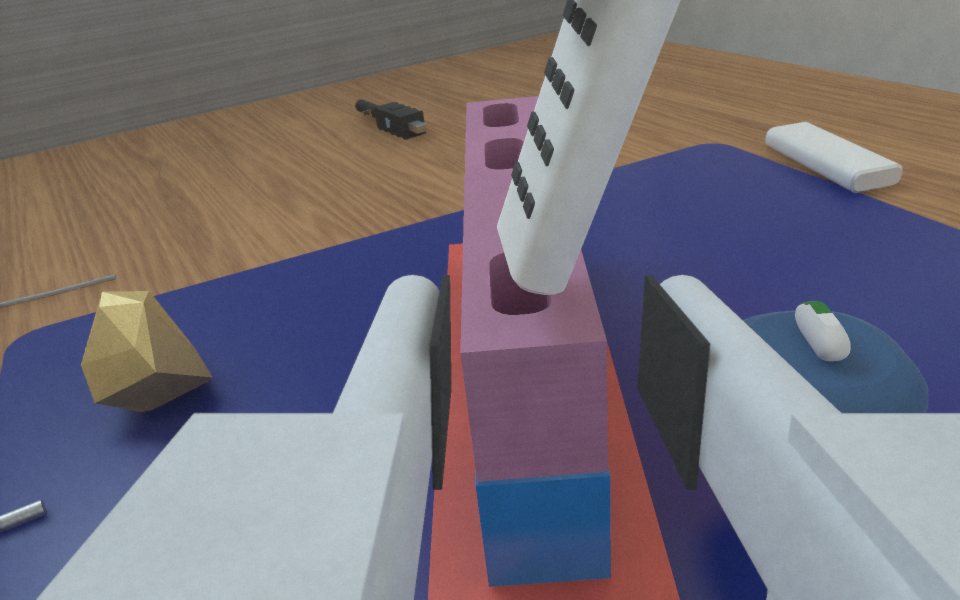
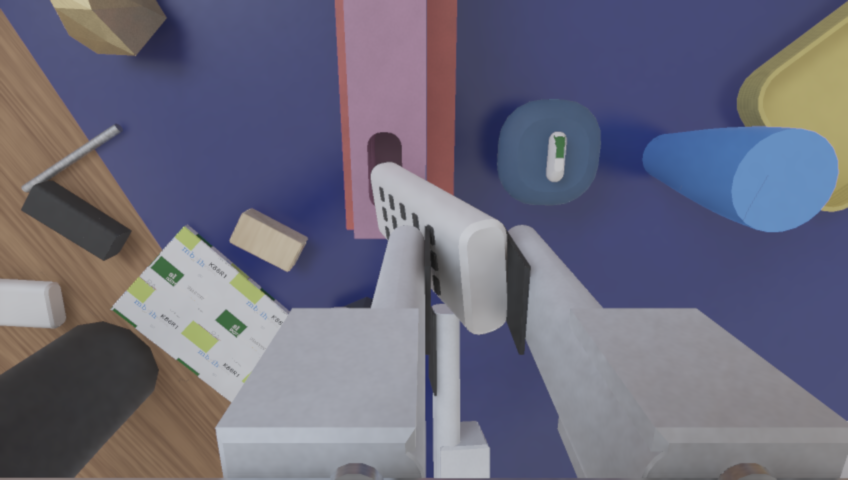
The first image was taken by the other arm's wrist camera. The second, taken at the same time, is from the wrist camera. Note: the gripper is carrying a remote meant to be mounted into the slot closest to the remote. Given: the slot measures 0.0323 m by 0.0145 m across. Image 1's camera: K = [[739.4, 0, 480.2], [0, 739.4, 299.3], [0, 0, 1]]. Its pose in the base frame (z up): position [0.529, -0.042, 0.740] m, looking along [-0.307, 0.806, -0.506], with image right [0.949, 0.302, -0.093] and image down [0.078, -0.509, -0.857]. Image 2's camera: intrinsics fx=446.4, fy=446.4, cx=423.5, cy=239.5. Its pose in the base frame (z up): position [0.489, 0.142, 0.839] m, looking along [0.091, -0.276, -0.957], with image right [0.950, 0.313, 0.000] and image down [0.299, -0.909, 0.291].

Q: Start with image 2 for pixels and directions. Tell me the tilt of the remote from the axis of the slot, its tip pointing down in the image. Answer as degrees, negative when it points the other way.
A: -3

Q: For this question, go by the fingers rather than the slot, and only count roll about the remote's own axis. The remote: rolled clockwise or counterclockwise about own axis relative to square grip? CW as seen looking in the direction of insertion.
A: counterclockwise

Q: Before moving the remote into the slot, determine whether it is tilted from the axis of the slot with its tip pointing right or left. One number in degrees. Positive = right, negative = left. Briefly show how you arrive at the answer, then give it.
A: Tip at [388, 199]
50 mm back along its center line: [435, 238]
If it were straight, that would be at [376, 233]
The difference has a component of 58.6 px right
At about 3.31 px/mm, that's 58.6 / 3.31 = 17.7 mm
Its back end leans asin(17.7 / 50) = 21° that way, so its tip points left
=> -21

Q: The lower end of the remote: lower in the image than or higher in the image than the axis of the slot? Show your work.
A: Tip at [388, 199], slot at [385, 171]
Gap along the axis ≈ 10.6 mm
Pushed straight in, it lands at [390, 194]
Its miss has a component of 23.0 px down in the image
Scale that way ≈ 2.34 px/mm
Offset = 23.0 / 2.34 = 9.8 mm
=> lower

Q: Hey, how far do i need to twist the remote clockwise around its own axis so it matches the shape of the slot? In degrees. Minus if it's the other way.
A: +7

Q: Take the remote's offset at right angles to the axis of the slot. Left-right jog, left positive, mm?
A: 2.2 mm

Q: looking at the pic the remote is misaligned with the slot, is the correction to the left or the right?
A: to the left

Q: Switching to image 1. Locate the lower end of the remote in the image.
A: [527, 260]

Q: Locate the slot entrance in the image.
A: [519, 280]

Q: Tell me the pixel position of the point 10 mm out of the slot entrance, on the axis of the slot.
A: [516, 244]

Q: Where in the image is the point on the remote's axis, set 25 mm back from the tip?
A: [563, 161]

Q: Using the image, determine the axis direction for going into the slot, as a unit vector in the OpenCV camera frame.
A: [0.09, 0.86, 0.51]

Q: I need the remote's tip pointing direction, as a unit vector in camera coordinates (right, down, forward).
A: [-0.27, 0.81, 0.53]

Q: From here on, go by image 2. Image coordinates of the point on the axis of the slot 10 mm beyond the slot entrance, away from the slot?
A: [383, 175]

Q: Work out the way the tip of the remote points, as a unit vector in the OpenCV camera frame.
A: [-0.35, -0.32, 0.88]

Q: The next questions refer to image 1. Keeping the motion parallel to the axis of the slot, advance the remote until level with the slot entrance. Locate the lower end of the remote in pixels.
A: [530, 299]
